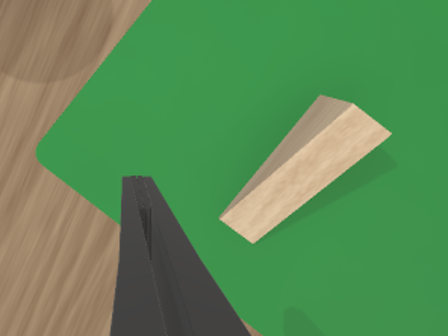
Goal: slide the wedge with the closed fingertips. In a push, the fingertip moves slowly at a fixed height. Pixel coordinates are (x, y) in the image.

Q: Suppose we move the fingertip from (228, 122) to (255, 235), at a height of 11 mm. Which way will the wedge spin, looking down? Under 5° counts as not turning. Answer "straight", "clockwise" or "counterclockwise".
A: counterclockwise
